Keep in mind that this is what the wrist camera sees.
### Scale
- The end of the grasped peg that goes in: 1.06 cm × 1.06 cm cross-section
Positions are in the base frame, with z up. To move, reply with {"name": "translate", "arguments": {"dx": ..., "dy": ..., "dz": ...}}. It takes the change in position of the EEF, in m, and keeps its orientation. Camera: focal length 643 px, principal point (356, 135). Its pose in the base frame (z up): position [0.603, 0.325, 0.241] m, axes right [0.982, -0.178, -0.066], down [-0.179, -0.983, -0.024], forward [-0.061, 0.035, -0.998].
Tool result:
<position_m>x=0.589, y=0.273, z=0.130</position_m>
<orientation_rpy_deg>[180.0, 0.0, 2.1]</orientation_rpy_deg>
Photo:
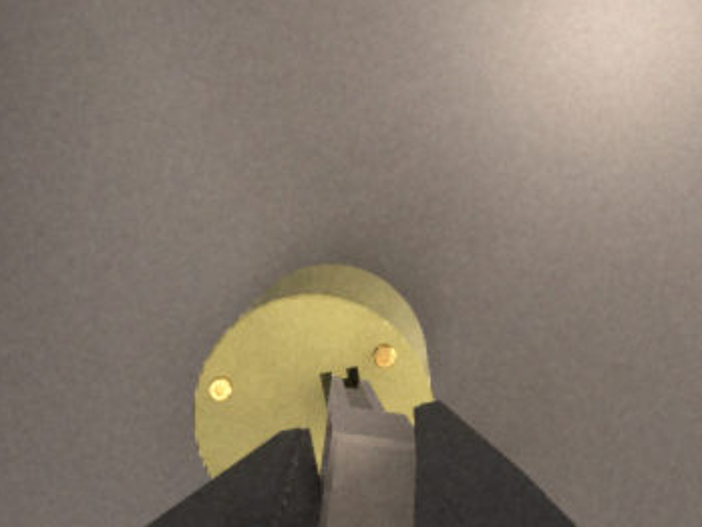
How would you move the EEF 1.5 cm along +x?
{"name": "translate", "arguments": {"dx": 0.015, "dy": 0.000, "dz": 0.000}}
